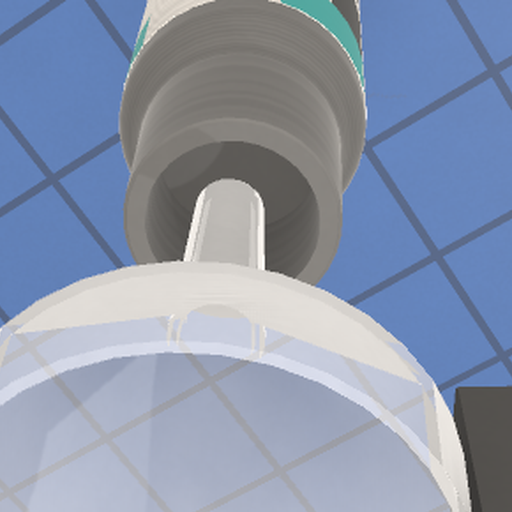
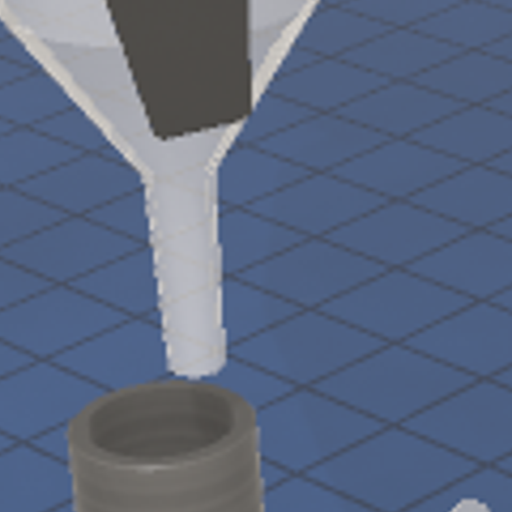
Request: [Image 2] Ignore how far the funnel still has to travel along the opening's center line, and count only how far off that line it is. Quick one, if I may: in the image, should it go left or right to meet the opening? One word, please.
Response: left
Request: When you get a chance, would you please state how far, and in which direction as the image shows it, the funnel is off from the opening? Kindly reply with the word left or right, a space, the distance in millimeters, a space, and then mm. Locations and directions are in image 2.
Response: right 4.7 mm
